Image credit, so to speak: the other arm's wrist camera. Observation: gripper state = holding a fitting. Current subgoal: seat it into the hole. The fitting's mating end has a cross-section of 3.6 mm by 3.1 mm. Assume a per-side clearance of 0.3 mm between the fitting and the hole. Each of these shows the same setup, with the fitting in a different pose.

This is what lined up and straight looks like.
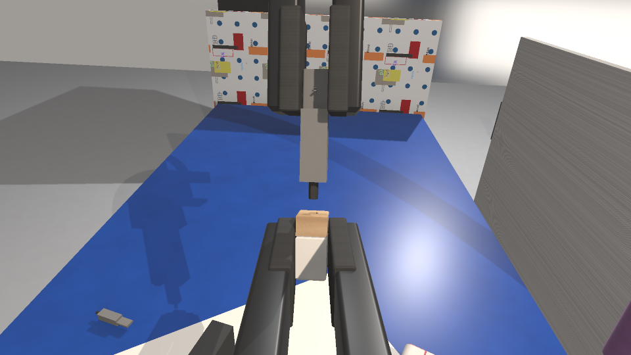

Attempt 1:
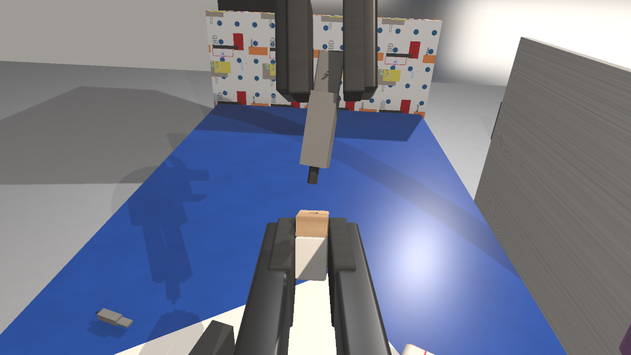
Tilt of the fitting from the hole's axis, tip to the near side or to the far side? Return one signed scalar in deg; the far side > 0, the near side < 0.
2

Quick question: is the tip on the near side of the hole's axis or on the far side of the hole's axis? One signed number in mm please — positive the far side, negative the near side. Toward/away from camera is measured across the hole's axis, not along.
-1.5

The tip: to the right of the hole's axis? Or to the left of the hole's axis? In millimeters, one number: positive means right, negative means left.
-0.6

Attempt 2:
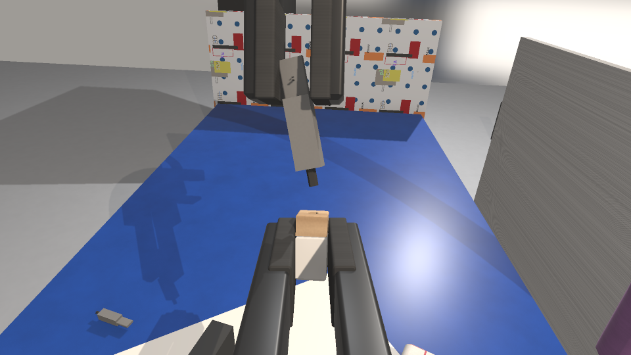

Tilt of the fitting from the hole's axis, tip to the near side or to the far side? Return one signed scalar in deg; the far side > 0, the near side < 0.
-1

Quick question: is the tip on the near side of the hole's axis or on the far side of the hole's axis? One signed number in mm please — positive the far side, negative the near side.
0.0

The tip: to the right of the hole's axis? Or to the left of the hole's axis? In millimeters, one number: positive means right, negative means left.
0.1

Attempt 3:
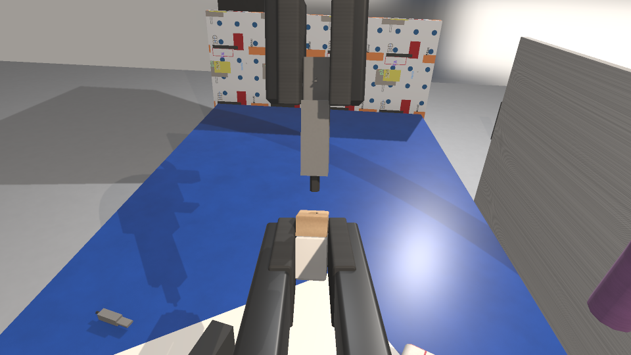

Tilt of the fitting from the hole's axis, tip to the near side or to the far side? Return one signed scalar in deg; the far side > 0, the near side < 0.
8

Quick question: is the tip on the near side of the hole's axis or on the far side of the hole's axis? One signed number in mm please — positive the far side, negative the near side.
-1.1

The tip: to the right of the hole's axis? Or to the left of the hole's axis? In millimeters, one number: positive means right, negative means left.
0.4

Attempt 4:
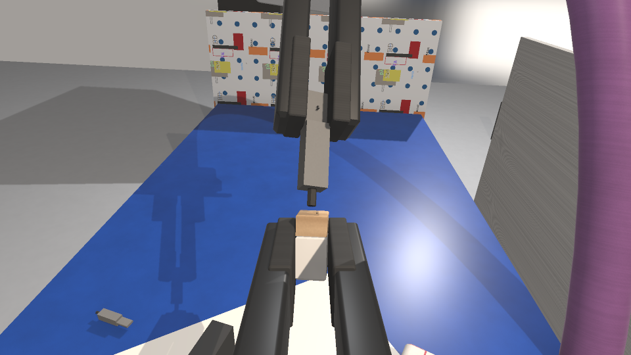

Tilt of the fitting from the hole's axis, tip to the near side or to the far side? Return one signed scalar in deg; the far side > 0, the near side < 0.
-21

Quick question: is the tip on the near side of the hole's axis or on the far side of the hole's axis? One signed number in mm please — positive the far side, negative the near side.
0.8

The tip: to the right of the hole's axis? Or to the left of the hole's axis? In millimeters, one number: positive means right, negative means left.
-0.6

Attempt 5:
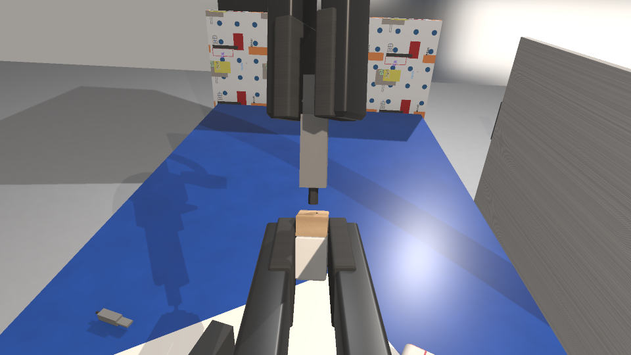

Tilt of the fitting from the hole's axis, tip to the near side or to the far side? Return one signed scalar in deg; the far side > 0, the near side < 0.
0

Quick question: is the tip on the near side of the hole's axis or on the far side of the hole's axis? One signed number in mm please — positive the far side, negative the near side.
0.0

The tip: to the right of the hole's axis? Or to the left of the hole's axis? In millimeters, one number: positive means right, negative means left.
0.0

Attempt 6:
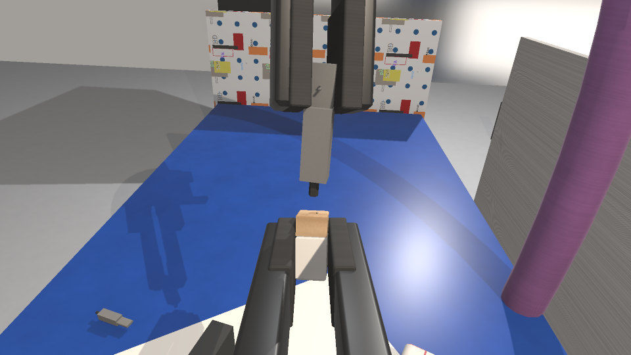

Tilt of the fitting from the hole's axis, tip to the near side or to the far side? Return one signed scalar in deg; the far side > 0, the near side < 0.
15

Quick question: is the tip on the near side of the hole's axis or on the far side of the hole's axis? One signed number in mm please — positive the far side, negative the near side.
-0.1

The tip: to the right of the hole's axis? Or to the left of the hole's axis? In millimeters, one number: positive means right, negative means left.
0.0

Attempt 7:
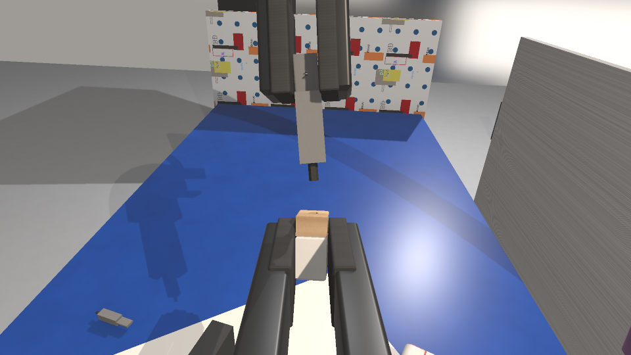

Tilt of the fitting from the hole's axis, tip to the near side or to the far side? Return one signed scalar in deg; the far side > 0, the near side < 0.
-3

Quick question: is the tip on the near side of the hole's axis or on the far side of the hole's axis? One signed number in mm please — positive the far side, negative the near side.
2.1

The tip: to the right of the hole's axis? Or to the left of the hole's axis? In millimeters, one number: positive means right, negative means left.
0.1
